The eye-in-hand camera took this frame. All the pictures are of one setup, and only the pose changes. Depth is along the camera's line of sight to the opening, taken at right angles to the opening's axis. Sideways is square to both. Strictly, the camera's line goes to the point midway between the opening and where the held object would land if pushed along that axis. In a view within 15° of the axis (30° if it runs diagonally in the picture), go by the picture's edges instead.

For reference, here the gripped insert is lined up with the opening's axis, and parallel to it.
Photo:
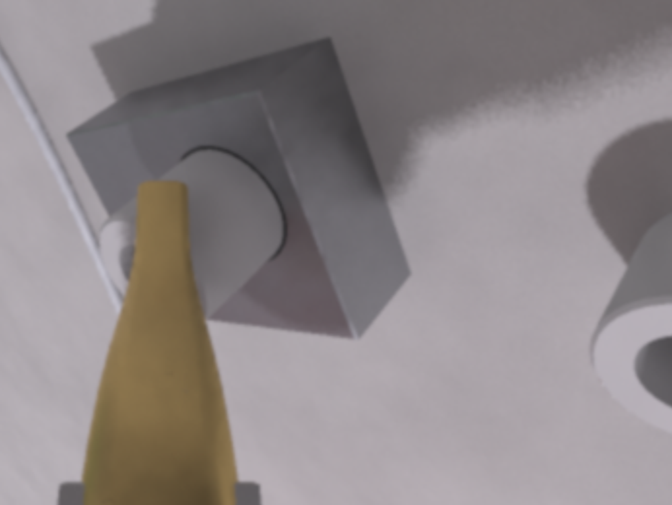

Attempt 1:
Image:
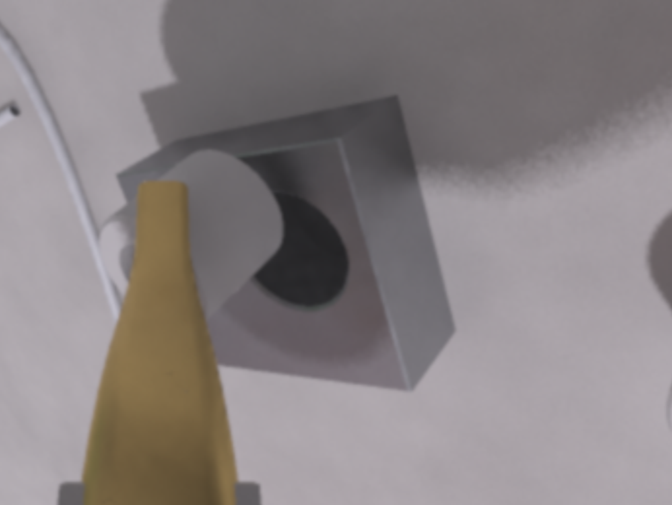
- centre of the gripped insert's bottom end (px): (228, 207)

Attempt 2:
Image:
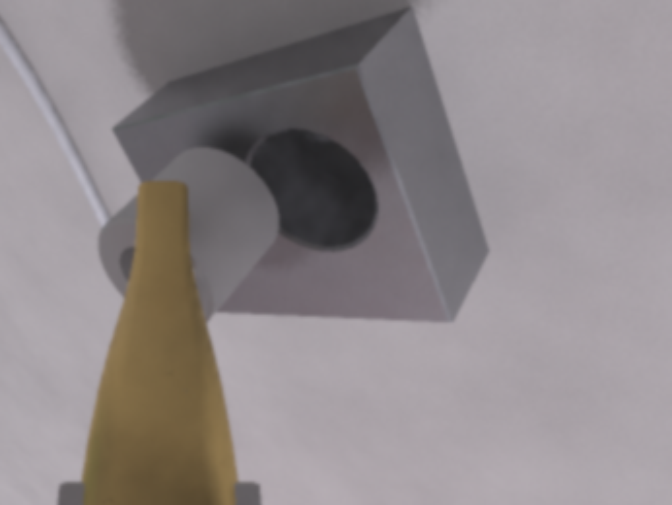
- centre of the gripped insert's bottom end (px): (221, 203)
